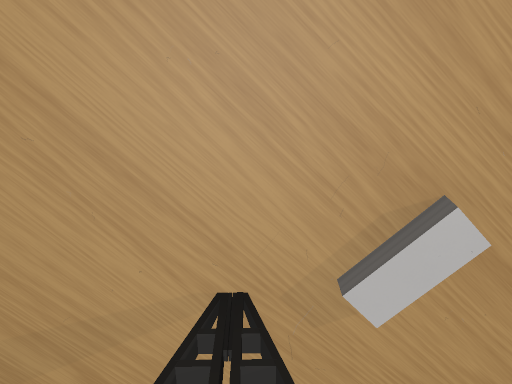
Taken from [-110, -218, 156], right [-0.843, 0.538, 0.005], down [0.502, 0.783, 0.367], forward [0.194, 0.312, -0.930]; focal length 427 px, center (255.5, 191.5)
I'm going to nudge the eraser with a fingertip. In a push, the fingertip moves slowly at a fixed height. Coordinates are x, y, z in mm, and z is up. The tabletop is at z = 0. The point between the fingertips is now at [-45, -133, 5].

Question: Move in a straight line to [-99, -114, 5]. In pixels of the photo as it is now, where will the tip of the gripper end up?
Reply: [367, 269]

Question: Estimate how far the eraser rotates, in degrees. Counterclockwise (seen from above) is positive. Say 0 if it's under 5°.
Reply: 18

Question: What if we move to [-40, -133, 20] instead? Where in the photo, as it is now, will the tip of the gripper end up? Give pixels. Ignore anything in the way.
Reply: [221, 325]

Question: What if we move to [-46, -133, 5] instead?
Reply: [235, 295]
